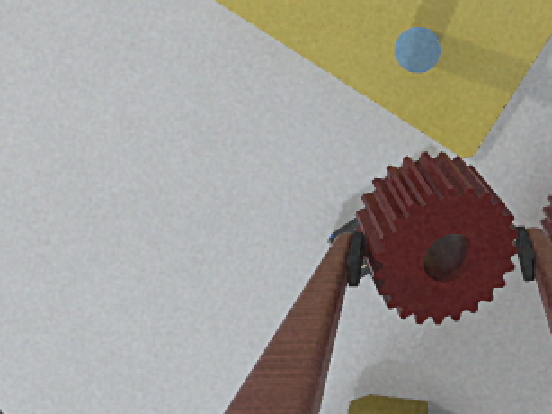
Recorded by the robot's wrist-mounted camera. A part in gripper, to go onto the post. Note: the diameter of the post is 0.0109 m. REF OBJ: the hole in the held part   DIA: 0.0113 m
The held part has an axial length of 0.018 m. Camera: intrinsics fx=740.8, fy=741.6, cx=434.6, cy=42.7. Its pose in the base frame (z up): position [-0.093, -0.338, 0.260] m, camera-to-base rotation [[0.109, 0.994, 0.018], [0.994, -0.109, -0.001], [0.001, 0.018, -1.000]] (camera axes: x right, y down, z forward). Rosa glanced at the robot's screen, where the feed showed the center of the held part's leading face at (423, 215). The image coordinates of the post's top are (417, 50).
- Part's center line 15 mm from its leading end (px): (445, 251)
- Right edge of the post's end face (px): (440, 50)
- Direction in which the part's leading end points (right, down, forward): [-0.32, -0.29, 0.90]
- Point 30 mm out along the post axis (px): (413, 54)
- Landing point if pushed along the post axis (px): (423, 208)
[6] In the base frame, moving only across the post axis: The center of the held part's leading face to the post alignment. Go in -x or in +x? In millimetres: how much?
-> -x, 37.6 mm
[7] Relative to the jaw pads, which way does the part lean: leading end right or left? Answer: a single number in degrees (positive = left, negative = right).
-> 18
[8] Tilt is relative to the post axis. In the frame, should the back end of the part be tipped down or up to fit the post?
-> up
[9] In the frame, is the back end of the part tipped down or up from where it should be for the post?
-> down
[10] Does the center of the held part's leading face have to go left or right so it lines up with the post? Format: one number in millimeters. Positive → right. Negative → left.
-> -1.5
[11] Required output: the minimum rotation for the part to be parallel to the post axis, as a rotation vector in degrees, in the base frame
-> [17, -18, 0]
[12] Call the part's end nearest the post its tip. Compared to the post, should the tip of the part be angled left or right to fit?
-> Right.
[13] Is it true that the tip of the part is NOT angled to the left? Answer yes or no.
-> no
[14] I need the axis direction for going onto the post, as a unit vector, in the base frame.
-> [0.00, 0.00, -1.00]
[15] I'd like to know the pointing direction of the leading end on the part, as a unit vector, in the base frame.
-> [-0.30, -0.29, -0.91]
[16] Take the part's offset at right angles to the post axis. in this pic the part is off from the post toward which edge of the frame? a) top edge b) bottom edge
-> b
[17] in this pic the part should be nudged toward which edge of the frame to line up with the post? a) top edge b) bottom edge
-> a
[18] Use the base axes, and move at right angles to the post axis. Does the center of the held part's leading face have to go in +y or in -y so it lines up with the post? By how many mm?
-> +y, 2.6 mm
